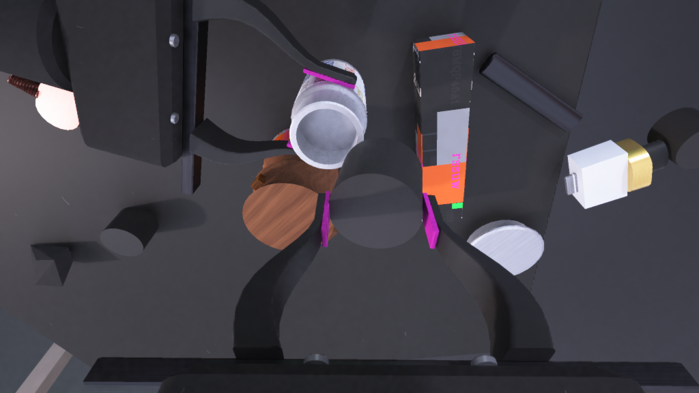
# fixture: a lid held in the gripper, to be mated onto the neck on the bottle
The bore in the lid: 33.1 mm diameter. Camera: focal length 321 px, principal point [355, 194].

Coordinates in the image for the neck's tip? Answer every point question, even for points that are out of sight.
[326, 138]
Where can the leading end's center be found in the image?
[381, 173]
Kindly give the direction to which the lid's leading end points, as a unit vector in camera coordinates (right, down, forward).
[0.16, -0.57, 0.80]
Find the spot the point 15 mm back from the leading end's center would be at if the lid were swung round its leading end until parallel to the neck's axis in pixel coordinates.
[384, 192]
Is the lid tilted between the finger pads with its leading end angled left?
No
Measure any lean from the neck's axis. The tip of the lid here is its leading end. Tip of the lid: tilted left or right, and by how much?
Right by 10°
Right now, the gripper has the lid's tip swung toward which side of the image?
Right
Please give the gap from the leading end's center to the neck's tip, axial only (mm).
3
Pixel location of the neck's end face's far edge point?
[328, 168]
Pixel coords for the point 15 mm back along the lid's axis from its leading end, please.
[378, 192]
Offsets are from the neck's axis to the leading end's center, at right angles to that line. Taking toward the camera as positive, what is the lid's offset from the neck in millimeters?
-16 mm
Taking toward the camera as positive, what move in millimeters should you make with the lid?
16 mm
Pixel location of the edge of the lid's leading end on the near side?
[383, 137]
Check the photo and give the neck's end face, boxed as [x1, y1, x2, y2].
[290, 103, 362, 168]
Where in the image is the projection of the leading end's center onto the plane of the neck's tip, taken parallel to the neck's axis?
[381, 170]
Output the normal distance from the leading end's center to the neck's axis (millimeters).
29
